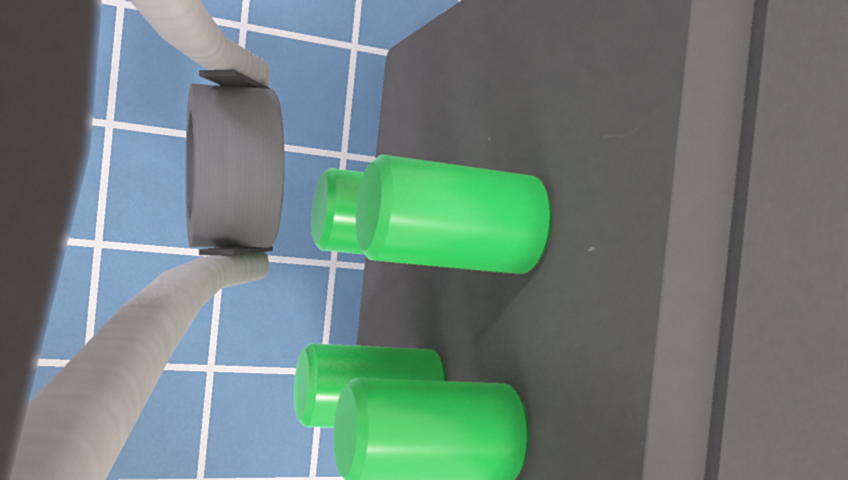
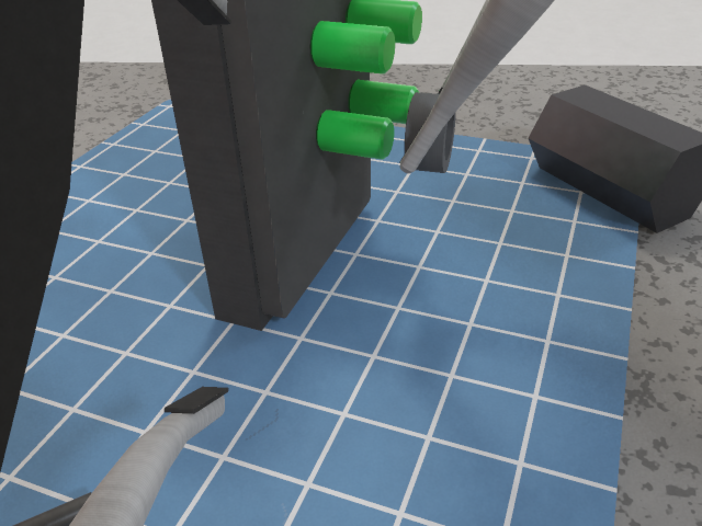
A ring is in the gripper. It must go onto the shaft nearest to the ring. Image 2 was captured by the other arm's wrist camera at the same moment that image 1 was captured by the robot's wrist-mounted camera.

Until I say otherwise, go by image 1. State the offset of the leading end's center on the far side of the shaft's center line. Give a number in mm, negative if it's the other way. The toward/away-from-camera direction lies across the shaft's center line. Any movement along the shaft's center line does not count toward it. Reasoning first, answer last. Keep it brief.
Image 1: leading end at (270, 168), shaft at (319, 208)
Image 2: leading end at (412, 131), shaft at (388, 139)
Let g be the gap along the axis, d the offset away from image 1's camera, and s the offset downward in image 1
s ≈ -5.1 mm
In image 1 it looks 7.6 mm out along the axis: 0.98 g + 0.21 d = 7.6
In image 2 it looks -3.4 mm across the axis (down is positive): 0.92 d - 0.4 s = -3.4
Solving: g = 9.0 mm, d = -5.9 mm
So: -5.9
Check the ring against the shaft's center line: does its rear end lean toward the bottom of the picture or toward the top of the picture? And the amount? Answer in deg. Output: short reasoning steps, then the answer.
Leading end at (270, 168)
10 mm back along its center line: (200, 166)
If it were straight, that would be at (201, 160)
The difference has a component of 6.5 px toward the bottom of the picture
At about 6.98 px/mm, that's 6.5 / 6.98 = 0.9 mm
Its rear end leans asin(0.9 / 10) = 5° that way, so its leading end points toward the top of the picture
So: Down, 5°
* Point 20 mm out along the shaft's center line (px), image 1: (189, 193)
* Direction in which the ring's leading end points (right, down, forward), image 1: [0.94, 0.00, 0.35]
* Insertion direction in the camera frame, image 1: [0.94, 0.09, 0.34]
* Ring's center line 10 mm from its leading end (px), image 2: (444, 134)
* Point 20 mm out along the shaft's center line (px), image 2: (449, 148)
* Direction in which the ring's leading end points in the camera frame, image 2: [-0.96, -0.14, 0.23]
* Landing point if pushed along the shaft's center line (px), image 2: (383, 127)
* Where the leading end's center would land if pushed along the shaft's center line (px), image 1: (331, 176)
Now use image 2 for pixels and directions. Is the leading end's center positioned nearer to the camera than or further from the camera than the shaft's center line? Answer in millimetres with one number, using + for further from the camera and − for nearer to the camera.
-7.1
